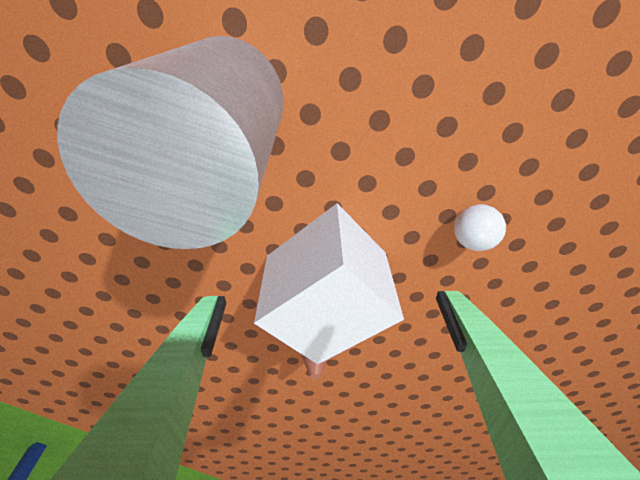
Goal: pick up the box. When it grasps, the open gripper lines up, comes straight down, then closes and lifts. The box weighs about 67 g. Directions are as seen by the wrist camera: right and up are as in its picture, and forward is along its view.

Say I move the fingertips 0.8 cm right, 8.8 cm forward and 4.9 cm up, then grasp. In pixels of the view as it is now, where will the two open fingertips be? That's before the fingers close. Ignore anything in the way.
(278, 195) and (398, 192)

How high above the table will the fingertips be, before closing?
1.5 cm

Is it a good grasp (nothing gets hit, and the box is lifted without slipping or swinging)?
No

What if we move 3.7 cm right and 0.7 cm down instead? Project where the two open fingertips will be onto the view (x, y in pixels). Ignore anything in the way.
(329, 318) and (539, 313)

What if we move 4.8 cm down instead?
(226, 433) and (436, 429)

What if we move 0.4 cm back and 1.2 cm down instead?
(223, 334) and (440, 329)

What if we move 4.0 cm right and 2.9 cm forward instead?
(335, 287) and (504, 283)
